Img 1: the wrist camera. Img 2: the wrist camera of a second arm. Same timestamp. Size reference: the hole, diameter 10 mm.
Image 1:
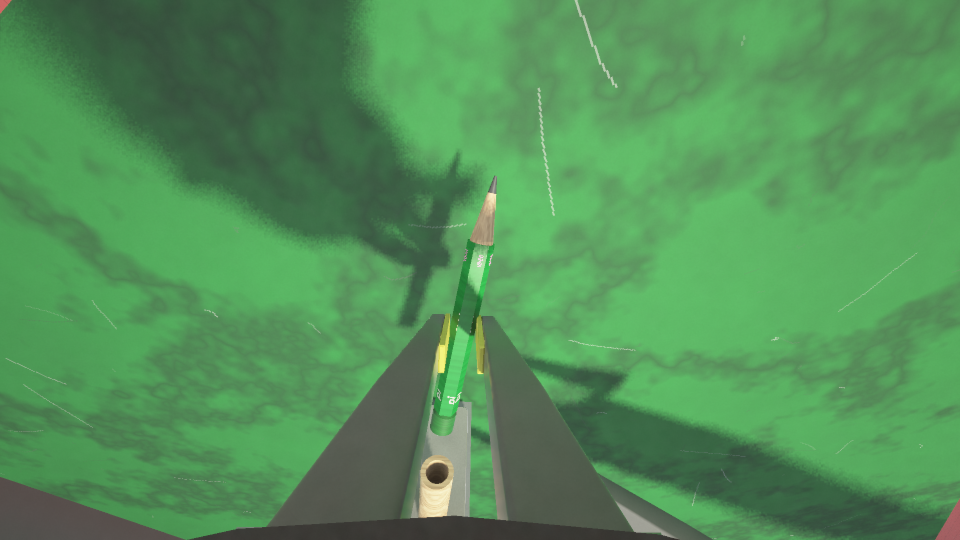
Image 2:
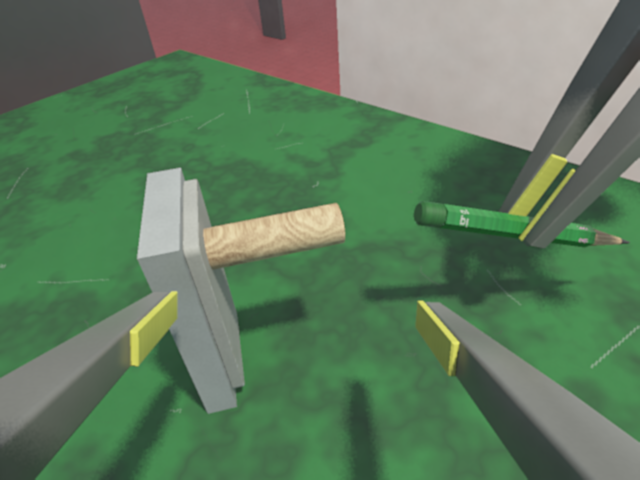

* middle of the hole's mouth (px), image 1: (437, 471)
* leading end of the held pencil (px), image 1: (441, 429)
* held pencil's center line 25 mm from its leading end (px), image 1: (452, 375)
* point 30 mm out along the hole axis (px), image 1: (441, 435)
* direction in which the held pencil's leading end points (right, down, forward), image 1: [-0.21, 0.93, 0.30]
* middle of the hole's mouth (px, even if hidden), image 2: (339, 223)
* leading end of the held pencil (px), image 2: (418, 212)
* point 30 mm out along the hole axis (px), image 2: (419, 207)
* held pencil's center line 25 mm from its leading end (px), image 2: (477, 221)
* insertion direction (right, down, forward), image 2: [-0.97, 0.20, -0.12]
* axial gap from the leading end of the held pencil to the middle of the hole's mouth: 29.9 mm
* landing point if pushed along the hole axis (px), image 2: (339, 228)
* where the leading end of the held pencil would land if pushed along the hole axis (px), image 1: (437, 465)
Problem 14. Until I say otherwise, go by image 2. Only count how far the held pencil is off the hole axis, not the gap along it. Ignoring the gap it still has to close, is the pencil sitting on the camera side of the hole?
No
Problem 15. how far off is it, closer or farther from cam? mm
farther, 1.9 mm
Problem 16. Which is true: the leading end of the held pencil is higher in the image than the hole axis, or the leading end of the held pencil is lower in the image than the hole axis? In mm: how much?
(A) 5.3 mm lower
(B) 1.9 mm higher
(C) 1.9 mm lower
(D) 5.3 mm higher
C
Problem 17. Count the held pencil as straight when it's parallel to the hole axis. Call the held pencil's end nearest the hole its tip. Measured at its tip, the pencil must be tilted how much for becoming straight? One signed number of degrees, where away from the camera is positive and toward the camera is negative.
+8°
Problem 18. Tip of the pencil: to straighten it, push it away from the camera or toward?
Away
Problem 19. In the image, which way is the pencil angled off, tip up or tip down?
Tip up
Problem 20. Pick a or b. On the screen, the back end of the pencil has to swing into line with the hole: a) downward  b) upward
b
